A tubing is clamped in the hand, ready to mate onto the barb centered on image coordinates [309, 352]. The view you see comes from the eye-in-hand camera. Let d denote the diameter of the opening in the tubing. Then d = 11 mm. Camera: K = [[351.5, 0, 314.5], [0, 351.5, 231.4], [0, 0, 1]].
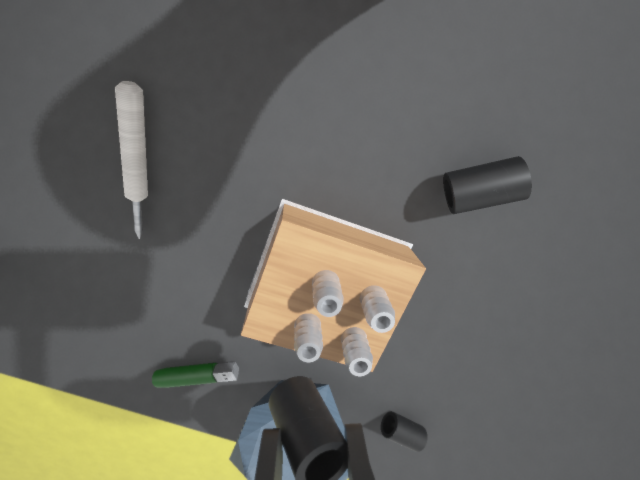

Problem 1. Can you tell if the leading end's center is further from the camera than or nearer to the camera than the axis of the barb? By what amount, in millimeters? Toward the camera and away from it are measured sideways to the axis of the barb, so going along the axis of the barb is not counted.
6.4 mm further

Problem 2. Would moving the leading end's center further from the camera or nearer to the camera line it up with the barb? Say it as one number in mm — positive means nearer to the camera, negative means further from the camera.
6.4

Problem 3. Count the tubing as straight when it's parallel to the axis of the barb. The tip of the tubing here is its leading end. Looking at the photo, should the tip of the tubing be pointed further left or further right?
It should be pointed further right.

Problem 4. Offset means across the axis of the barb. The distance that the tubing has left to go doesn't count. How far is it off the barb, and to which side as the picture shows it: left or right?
5.7 mm to the left
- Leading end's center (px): [292, 396]
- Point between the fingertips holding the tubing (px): [313, 434]
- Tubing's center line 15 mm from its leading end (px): [309, 434]
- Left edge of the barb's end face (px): [297, 353]
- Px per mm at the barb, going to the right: 2.9

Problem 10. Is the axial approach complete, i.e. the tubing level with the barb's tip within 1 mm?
No
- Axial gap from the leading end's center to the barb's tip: 13.0 mm
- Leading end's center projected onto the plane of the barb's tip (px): [292, 368]
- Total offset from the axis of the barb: 8.6 mm
